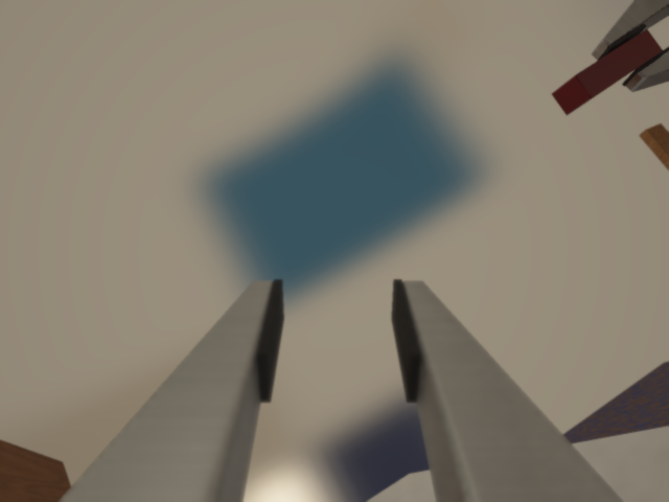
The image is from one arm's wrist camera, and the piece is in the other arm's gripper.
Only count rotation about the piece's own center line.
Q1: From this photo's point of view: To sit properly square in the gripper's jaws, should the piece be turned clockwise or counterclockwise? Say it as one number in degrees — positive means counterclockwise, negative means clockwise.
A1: 12
